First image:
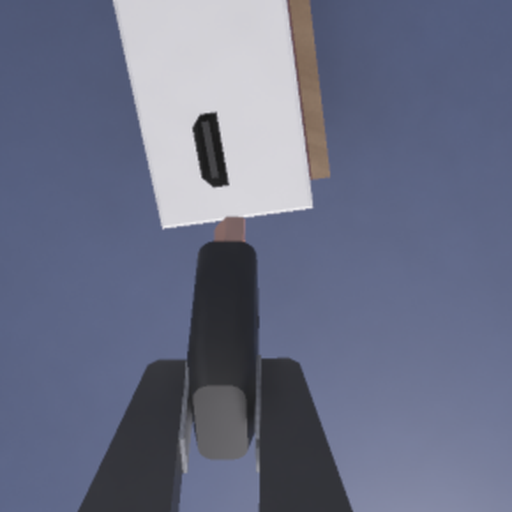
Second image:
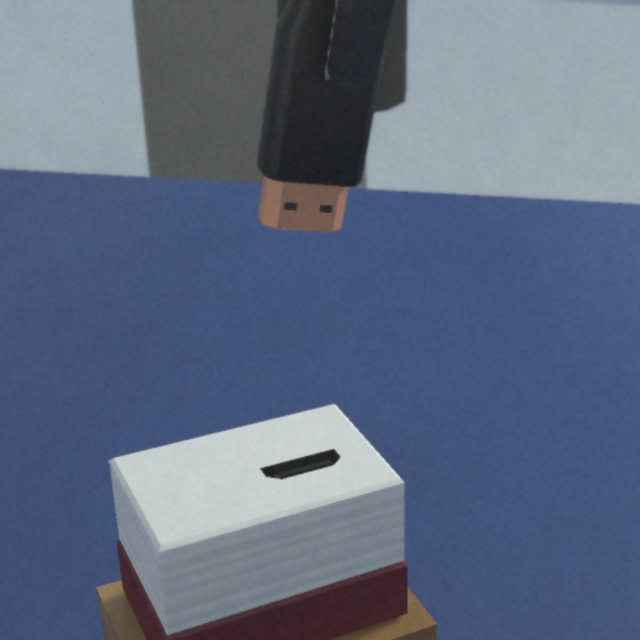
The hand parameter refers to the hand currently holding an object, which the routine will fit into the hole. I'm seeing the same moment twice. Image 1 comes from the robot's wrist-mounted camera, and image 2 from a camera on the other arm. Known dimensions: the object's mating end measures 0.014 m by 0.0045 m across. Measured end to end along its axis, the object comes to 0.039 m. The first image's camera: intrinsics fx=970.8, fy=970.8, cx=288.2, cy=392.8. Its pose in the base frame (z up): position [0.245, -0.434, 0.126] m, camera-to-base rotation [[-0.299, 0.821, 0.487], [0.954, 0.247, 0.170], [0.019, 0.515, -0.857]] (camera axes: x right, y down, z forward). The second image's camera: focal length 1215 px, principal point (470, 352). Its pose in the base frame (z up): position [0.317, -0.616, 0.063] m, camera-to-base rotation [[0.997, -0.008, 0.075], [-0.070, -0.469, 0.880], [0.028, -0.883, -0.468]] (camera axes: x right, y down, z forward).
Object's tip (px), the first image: (231, 254)
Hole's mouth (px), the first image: (210, 151)
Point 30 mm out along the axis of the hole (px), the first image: (201, 205)
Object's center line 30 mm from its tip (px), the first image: (223, 379)
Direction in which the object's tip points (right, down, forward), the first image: [-0.01, -0.67, 0.75]
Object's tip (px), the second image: (301, 226)
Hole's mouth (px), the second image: (302, 465)
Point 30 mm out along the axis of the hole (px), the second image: (296, 318)
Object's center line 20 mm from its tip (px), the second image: (319, 112)
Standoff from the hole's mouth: 44.4 mm
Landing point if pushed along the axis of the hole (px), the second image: (309, 447)
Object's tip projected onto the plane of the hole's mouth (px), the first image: (238, 165)

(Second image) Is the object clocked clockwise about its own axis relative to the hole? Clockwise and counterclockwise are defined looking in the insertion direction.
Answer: Yes

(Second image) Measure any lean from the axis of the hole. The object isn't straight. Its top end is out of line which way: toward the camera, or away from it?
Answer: away

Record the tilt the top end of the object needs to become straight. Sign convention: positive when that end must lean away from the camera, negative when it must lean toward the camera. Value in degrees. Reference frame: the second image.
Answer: -2°

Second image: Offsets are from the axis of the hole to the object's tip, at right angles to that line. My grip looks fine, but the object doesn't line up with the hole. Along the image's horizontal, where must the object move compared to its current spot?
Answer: To the left of it.

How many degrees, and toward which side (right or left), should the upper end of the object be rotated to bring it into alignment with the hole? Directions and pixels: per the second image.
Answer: 11° to the left

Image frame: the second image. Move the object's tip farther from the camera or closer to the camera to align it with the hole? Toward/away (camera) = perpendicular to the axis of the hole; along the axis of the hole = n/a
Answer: Closer
